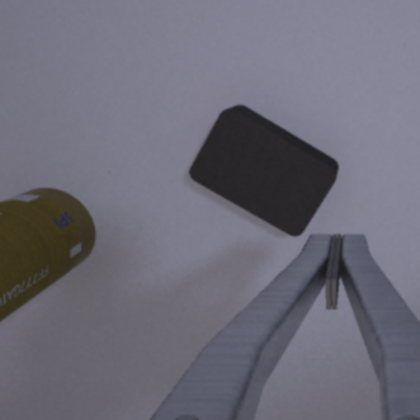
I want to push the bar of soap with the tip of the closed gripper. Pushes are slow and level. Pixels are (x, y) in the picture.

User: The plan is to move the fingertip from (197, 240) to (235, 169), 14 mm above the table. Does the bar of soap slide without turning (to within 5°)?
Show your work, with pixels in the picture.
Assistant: In the picture, it goes mostly up.
The center of mass is at (267, 169).
The push's line passes left of the center of mass.
Pushing up, left of the center of mass, turns it clockwise.
Answer: No.
